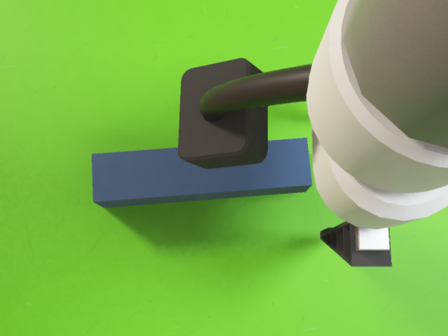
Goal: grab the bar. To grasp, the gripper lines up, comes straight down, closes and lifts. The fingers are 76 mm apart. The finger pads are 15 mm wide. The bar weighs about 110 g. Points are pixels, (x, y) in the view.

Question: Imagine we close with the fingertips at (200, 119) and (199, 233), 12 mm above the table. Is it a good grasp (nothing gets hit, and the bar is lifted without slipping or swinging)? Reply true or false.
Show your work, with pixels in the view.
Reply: Way in: clear.
The fingers overlap it by 19 mm from their tips.
Width at the pads: 30 mm
Once gripped, the pads press on it head-on.
Weight: about 110 g
Center of mass: (202, 173), 2 mm horizontally from the middle of where it's gripped
The pads can hold that.
Answer: true
